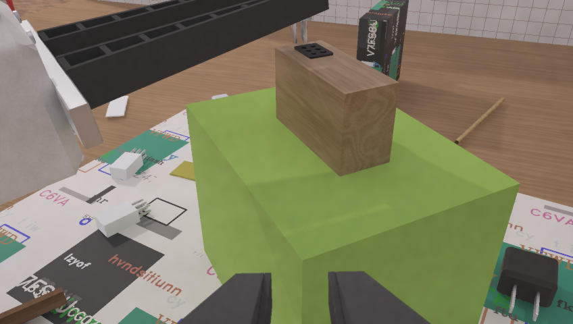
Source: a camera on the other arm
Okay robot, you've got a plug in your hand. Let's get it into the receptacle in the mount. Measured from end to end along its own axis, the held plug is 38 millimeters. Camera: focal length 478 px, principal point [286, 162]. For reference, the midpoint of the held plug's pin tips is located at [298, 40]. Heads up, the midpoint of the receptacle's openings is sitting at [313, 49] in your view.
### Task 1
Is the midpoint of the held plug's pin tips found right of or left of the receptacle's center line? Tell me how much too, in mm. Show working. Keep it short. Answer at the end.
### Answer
Leading end at [298, 40], receptacle at [313, 49]
Gap along the axis ≈ 1.2 mm
Pushed straight in, it lands at [298, 42]
Its miss has a component of 14.6 px left
Scale that way ≈ 2.0 px/mm
Offset = 14.6 / 2.0 = 7.3 mm
Answer: 7.3 mm left
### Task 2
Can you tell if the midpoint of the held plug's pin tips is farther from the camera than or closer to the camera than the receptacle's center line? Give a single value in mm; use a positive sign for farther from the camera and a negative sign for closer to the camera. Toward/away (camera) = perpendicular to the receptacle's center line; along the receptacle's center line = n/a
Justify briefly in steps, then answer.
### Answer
Leading end at [298, 40], receptacle at [313, 49]
Gap along the axis ≈ 1.2 mm
Pushed straight in, it lands at [298, 42]
Its miss has a component of 6.9 px farther from the camera
Scale that way ≈ 0.63 px/mm
Offset = 6.9 / 0.63 = 11.0 mm
Answer: 11.0
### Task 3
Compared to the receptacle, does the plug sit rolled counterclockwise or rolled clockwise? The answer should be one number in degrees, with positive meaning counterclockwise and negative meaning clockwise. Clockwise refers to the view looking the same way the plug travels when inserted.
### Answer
-19
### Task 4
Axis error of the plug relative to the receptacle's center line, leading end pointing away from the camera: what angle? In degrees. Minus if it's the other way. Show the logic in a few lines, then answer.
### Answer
Leading end at [298, 40]
10 mm back along its center line: [298, 20]
If it were straight, that would be at [299, 20]
The difference has a component of 0.4 px farther from the camera
At about 0.54 px/mm, that's 0.4 / 0.54 = 0.7 mm
Its tail end leans asin(0.7 / 10) = 4° that way, so its leading end points closer to the camera
Answer: -4
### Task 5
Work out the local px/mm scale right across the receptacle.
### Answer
2.0
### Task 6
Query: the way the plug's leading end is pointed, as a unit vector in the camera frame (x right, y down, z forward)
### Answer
[0.05, 0.89, 0.46]
